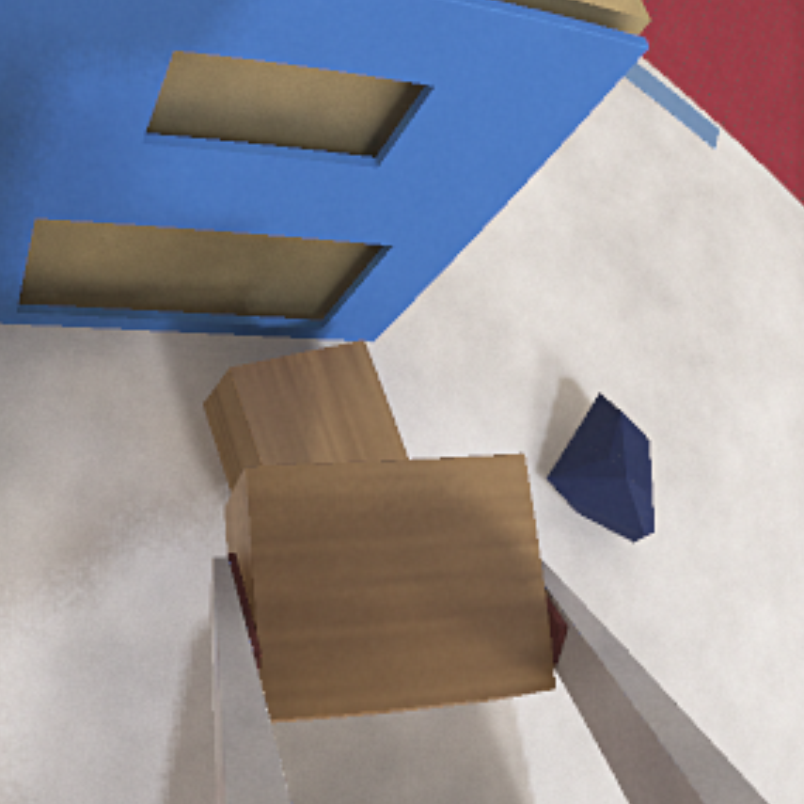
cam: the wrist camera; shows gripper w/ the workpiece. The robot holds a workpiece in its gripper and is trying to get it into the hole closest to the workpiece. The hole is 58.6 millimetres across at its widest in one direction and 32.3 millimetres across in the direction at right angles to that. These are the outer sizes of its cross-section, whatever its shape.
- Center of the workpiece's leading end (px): [370, 481]
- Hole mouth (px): [286, 113]
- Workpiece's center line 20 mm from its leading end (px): [380, 579]
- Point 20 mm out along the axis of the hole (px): [298, 189]
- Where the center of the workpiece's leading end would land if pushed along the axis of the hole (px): [323, 155]
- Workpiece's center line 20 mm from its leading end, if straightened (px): [380, 579]

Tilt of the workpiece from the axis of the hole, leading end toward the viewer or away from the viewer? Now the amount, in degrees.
0.0°

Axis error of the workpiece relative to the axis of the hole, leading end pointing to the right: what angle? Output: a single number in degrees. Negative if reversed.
0.0

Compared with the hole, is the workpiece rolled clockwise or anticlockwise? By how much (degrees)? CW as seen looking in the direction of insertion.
9.0° anticlockwise

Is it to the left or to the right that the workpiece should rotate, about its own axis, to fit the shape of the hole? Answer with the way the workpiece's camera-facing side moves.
Right

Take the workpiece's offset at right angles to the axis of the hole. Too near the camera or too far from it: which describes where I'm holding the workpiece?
Too far from it.

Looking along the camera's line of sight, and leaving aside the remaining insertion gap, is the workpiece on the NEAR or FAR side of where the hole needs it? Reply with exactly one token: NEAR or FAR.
FAR

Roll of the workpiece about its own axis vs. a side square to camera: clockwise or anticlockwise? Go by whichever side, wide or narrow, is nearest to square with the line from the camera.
Clockwise
